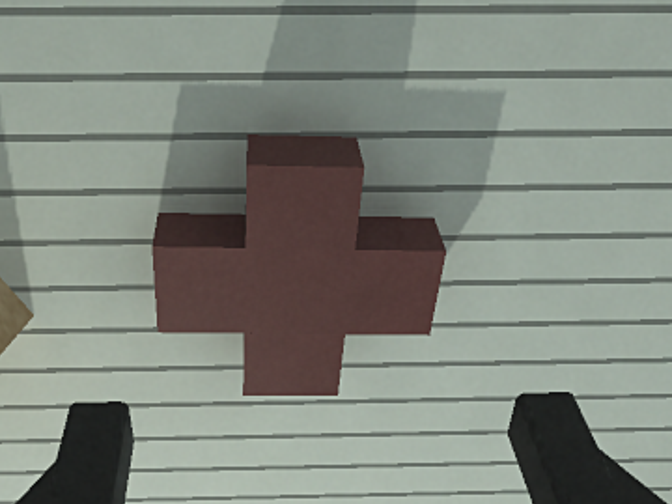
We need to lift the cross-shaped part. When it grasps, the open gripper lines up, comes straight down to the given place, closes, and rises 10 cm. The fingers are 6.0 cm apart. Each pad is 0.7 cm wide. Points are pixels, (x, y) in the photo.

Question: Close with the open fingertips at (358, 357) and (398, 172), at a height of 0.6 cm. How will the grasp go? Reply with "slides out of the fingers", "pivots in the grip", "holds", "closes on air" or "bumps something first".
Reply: holds
